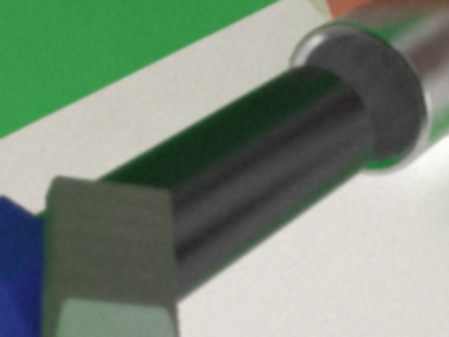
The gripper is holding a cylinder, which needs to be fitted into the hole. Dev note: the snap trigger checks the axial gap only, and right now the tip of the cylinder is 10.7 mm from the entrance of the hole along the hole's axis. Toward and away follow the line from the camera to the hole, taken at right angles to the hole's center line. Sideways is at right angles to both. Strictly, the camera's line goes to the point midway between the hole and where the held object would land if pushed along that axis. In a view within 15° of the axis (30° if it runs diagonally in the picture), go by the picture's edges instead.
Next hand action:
It's lined up and straight, so push it straight in.
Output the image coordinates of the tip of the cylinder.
x=318, y=124
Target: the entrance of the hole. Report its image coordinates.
x=352, y=102
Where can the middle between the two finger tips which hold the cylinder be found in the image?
x=75, y=254
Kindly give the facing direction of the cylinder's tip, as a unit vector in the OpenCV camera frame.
[0.75, -0.42, 0.50]
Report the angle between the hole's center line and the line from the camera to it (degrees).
42 degrees
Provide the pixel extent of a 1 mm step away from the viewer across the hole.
4.1
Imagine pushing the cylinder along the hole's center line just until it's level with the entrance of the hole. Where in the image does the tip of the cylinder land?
x=352, y=102
